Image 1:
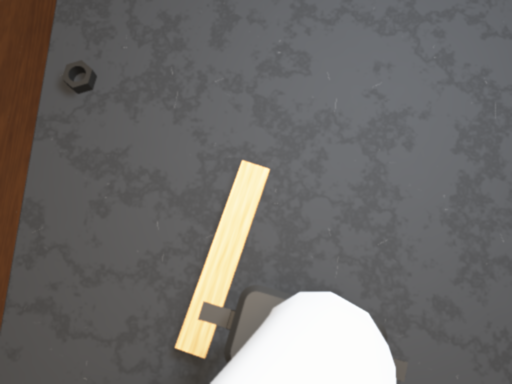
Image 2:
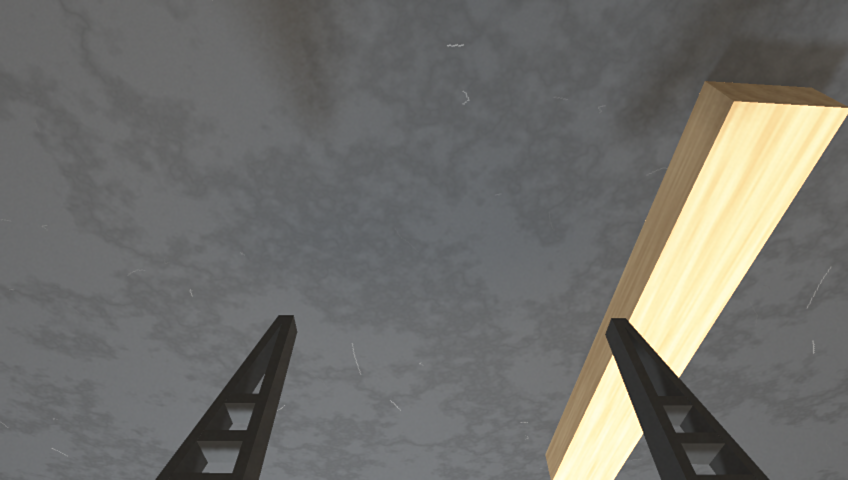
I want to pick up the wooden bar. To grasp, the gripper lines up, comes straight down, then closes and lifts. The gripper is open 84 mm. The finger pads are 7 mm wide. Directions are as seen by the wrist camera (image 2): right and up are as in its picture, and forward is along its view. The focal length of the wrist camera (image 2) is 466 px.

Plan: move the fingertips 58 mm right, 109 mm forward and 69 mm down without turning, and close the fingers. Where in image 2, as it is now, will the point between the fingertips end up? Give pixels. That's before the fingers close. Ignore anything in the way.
(553, 422)

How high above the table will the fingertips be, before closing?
5 mm

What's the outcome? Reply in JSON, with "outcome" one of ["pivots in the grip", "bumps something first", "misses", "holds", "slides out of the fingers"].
{"outcome": "holds"}

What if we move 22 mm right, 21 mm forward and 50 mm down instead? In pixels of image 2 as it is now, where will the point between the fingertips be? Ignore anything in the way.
(517, 471)

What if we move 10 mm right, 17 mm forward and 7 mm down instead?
(483, 338)
